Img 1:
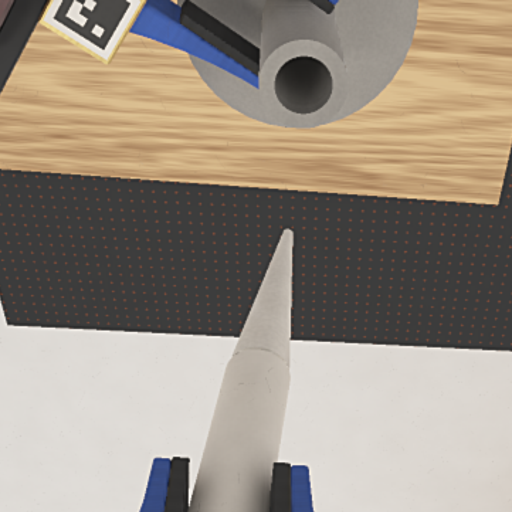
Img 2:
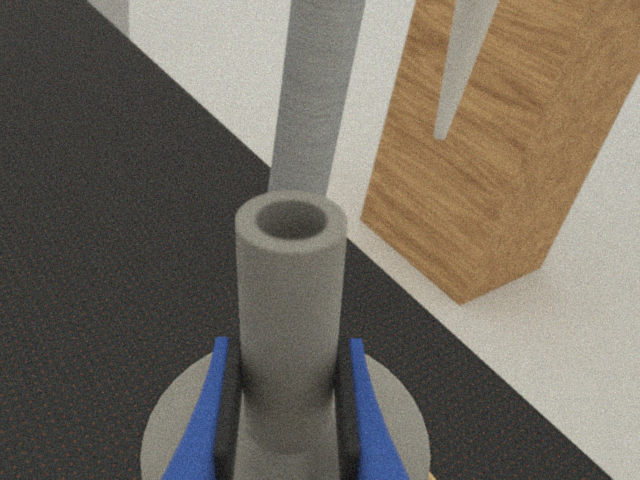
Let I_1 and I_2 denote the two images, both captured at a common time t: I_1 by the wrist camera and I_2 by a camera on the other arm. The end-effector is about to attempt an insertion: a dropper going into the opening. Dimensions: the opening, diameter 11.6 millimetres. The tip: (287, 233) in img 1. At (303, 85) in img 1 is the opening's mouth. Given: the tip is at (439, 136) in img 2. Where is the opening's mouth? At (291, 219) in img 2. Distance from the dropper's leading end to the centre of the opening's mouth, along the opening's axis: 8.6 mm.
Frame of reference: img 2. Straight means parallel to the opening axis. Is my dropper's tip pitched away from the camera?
Yes.

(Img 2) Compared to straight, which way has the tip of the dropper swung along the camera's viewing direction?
Away from the camera

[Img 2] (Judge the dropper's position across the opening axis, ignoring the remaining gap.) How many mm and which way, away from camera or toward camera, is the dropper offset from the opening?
17.3 mm away from the camera.

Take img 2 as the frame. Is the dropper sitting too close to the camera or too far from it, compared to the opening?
Too far

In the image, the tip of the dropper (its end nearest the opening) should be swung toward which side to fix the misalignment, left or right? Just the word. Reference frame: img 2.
right

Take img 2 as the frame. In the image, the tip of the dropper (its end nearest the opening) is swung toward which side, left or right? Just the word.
left

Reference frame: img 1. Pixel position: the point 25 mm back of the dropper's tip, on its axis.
(274, 296)

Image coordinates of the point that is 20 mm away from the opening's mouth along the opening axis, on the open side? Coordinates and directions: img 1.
(306, 122)

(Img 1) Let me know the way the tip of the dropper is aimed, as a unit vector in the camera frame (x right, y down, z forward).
[0.09, -0.57, 0.81]

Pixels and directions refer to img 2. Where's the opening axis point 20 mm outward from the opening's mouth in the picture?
(294, 100)

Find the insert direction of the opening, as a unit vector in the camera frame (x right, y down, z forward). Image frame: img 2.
[-0.04, 0.81, 0.58]

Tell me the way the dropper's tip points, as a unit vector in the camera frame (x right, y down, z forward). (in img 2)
[-0.11, 0.75, 0.65]

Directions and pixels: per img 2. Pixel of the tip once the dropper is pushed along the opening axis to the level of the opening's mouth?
(431, 179)

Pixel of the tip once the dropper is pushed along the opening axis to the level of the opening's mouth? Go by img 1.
(287, 214)

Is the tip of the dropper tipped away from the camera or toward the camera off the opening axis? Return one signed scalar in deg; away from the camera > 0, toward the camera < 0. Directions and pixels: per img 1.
0

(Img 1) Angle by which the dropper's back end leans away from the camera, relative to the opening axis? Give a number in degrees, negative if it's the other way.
0
